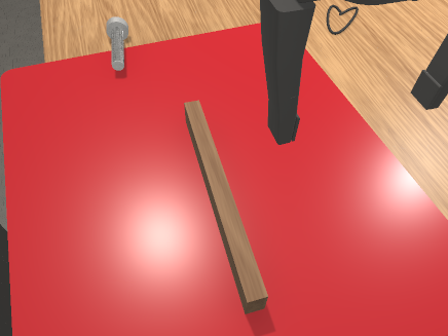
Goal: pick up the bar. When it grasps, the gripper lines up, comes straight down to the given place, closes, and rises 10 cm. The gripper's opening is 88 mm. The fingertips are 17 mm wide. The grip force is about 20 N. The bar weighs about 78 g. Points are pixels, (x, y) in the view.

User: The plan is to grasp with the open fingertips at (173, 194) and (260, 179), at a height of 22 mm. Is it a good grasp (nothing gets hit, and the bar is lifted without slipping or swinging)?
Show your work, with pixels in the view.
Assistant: Way in: clear.
The fingers overlap it by 9 mm from their tips.
Width at the pads: 18 mm
Once gripped, the pads press on it head-on.
Weight: about 78 g
Center of mass: (218, 191), 1 mm horizontally from the middle of where it's gripped
The pads can hold that.
Answer: Yes
